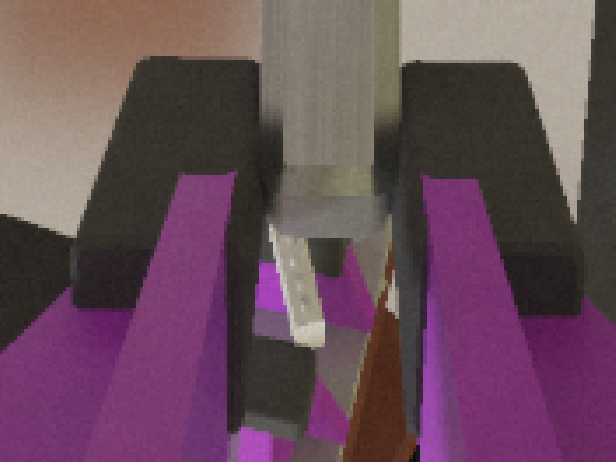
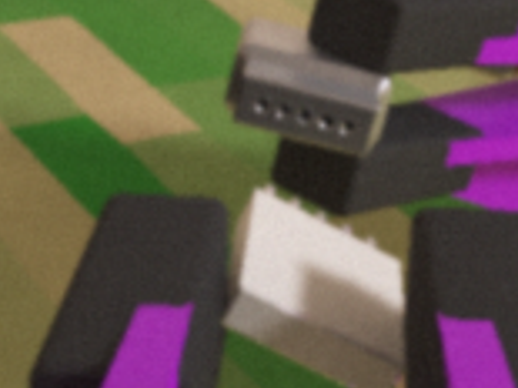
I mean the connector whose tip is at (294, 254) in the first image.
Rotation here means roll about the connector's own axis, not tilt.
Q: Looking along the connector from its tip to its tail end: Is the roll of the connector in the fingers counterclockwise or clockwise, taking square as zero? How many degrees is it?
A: counterclockwise, 26°
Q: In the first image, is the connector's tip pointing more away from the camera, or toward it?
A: toward
